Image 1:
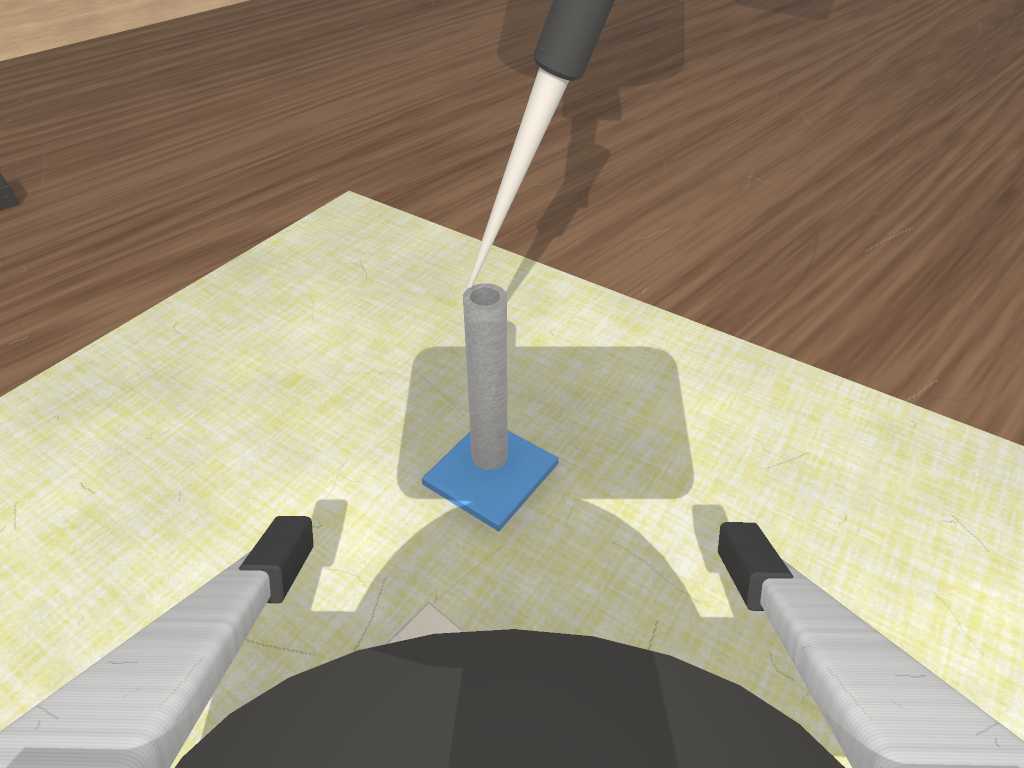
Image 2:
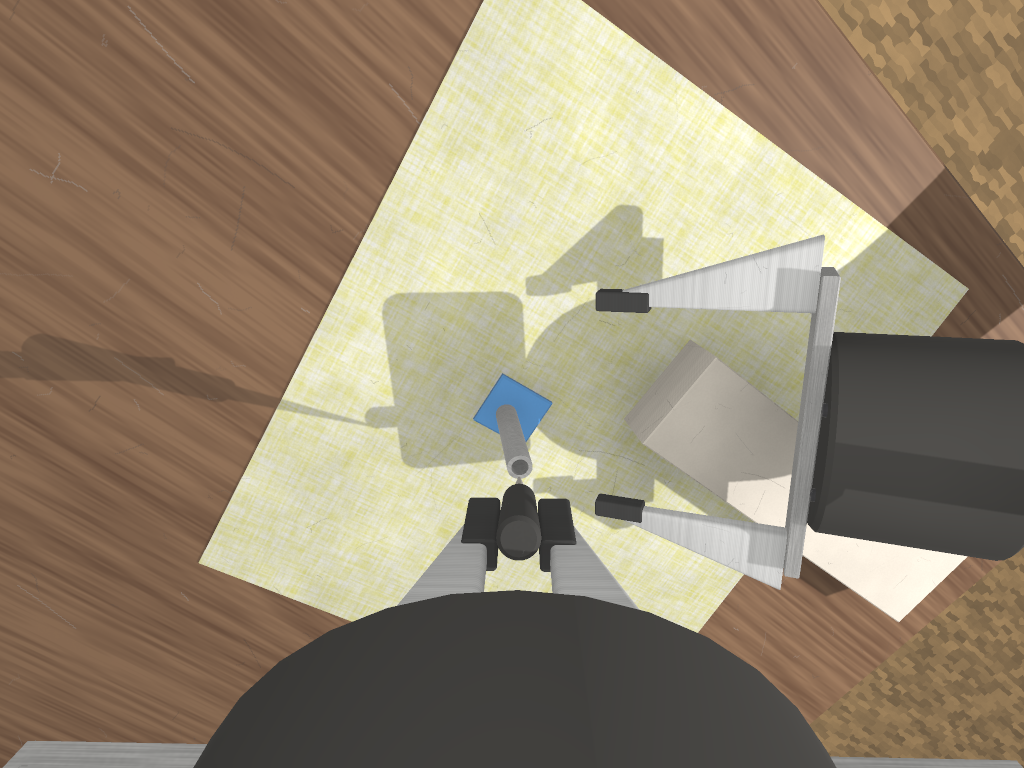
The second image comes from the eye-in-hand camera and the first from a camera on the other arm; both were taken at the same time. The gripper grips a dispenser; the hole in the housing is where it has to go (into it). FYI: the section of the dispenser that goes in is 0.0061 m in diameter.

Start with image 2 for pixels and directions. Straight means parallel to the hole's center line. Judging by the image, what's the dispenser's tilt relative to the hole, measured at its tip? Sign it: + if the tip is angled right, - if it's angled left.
2°

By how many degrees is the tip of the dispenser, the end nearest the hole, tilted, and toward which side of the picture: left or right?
2° to the right

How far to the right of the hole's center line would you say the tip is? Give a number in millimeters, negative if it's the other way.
-1.2

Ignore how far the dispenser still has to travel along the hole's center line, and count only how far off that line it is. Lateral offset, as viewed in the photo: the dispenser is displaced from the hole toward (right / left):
Left

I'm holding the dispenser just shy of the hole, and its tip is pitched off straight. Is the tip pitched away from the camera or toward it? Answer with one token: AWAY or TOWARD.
AWAY

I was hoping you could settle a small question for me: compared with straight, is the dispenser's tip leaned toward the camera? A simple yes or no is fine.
No

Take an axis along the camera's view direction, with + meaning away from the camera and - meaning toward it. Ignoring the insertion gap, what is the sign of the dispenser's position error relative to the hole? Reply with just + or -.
+

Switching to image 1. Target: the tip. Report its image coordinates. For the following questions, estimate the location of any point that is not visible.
(469, 285)

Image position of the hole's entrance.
(485, 296)

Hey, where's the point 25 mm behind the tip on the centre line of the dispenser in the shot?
(509, 186)

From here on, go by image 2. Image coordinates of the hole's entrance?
(519, 467)

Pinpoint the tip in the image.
(519, 478)

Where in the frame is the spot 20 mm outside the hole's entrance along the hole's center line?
(526, 492)

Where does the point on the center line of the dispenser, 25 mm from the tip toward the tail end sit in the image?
(519, 487)

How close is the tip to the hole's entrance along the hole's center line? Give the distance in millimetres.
2.5 mm

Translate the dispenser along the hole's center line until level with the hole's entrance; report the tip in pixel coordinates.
(518, 475)

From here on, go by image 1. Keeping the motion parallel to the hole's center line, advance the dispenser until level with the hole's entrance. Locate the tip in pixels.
(470, 294)

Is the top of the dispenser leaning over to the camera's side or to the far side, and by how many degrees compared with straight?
To the far side, 4 degrees.

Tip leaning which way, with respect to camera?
Toward the camera.
